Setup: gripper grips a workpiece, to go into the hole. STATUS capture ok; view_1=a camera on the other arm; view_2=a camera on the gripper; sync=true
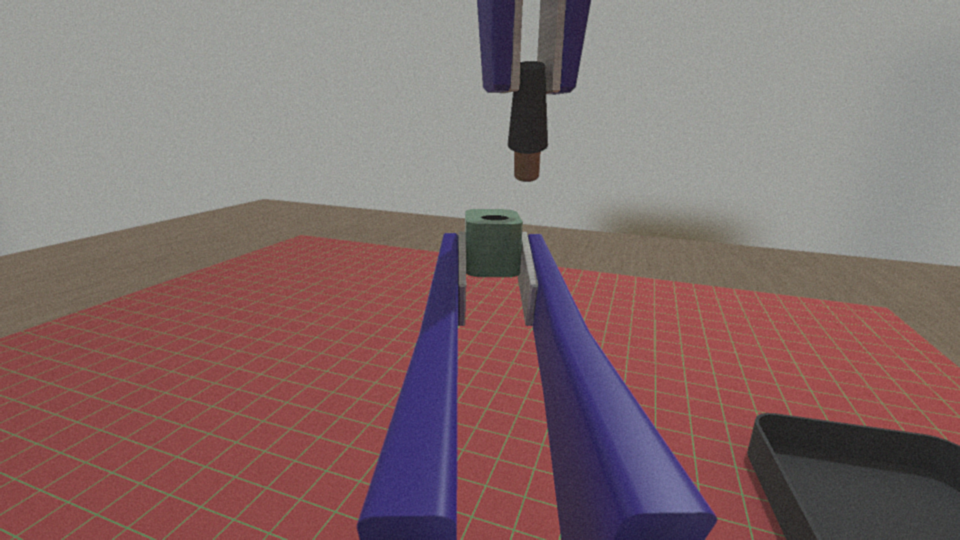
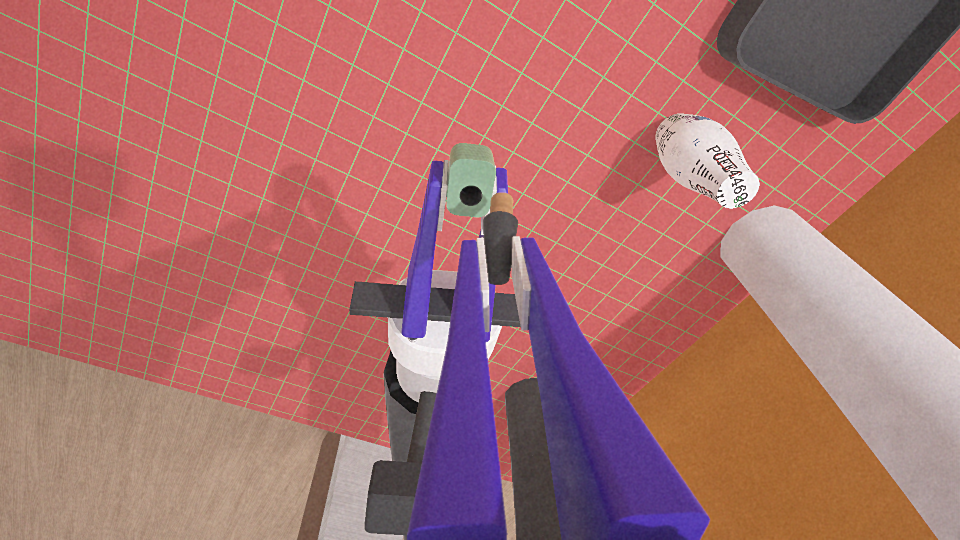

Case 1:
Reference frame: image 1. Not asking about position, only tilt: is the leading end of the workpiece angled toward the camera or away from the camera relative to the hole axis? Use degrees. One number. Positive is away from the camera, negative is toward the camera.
23
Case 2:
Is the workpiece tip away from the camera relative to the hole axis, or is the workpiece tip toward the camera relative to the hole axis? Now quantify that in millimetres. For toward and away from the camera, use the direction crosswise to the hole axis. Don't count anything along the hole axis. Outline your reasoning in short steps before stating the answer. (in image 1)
Image 1: leading end at [526, 176], hole at [494, 217]
Image 2: leading end at [502, 199], hole at [470, 195]
Let g be the gap along the axis, d the offset away from image 1's camera, and s the offset to the right in image 1
s ≈ 9.1 mm
In image 1 it looks 12.9 mm out along the axis: 0.98 g + 0.2 d - 0.01 s = 12.9
In image 2 it looks 2.1 mm out along the axis: 0.44 g - 0.85 d + 0.27 s = 2.1
Solving: g = 11.9 mm, d = 6.6 mm
Final answer: Away, 6.6 mm
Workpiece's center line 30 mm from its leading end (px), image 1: [530, 74]
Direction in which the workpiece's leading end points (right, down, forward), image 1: [0.04, 0.77, 0.64]
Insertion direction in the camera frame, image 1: [-0.02, 0.95, 0.30]
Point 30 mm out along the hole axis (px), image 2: [474, 238]
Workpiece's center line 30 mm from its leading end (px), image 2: [497, 272]
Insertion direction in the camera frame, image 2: [-0.04, -0.57, 0.82]
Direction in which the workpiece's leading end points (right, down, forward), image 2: [0.08, -0.83, 0.55]
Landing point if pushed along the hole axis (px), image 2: [499, 184]
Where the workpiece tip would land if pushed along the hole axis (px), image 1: [524, 214]
